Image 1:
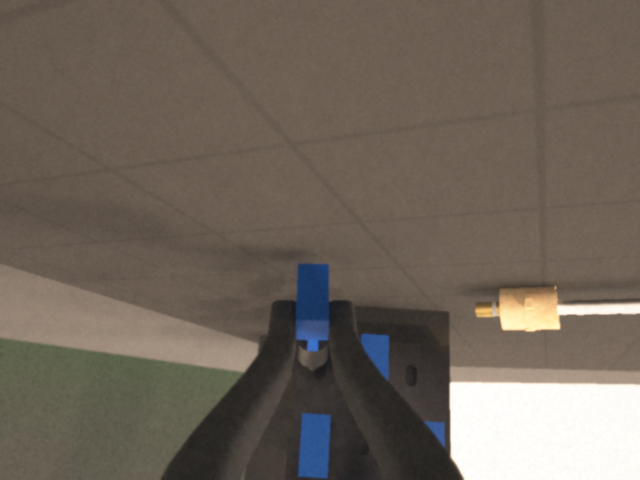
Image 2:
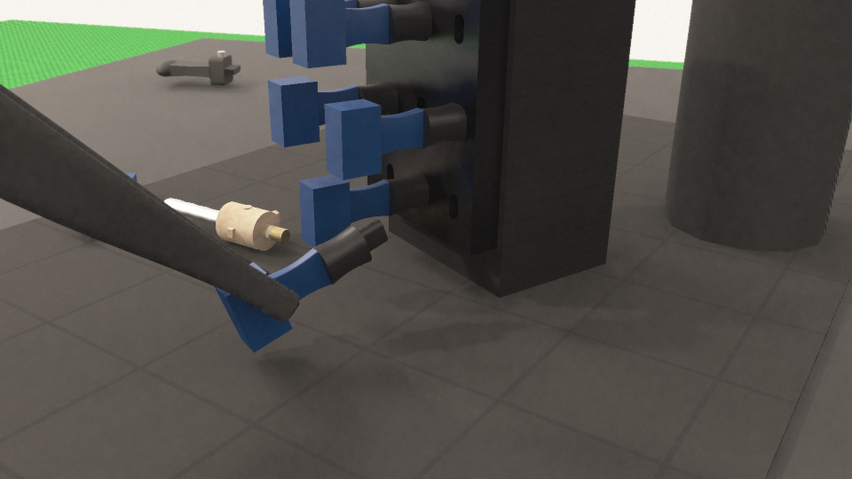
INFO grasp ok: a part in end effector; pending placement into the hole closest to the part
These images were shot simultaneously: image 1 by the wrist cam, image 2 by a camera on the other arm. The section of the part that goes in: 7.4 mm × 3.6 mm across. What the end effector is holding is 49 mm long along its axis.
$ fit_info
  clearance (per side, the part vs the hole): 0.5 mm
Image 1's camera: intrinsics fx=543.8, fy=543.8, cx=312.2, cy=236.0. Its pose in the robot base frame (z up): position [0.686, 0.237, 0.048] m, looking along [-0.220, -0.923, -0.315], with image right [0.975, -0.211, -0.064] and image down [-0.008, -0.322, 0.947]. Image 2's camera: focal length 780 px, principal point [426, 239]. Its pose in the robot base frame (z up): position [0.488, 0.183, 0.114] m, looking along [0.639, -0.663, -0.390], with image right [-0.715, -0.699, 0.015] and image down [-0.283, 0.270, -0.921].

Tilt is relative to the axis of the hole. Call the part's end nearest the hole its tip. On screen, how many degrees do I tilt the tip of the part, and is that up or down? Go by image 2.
16°, down

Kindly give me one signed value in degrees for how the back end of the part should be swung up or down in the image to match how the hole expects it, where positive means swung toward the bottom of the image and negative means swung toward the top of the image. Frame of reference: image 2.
-16°

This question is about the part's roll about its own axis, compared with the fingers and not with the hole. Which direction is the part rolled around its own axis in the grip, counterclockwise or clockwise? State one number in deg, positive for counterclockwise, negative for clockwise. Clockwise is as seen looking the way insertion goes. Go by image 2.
-1

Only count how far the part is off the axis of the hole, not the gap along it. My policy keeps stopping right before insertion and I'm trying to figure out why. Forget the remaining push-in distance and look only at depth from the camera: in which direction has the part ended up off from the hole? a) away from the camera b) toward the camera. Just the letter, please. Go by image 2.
b

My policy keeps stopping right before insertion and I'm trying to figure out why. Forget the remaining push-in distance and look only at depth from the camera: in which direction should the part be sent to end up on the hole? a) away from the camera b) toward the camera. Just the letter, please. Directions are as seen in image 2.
a

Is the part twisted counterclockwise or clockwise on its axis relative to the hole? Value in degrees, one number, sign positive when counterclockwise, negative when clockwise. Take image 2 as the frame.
3

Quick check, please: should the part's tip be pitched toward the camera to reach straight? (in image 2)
No

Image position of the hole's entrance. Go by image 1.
[320, 369]

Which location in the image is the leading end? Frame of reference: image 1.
[312, 361]

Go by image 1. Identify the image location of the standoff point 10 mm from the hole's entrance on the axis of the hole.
[320, 367]

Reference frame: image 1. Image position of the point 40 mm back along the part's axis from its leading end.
[312, 306]

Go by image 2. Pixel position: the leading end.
[382, 230]

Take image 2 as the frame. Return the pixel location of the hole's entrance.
[453, 207]

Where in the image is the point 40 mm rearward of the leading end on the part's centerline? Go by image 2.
[262, 301]

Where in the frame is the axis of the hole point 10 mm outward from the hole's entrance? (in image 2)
[426, 213]

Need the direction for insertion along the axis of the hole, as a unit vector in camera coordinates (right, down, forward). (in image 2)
[0.82, -0.21, 0.53]

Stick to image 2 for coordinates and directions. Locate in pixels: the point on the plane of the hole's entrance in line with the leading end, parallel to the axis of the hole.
[458, 211]

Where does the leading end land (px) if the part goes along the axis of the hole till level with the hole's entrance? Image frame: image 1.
[314, 367]
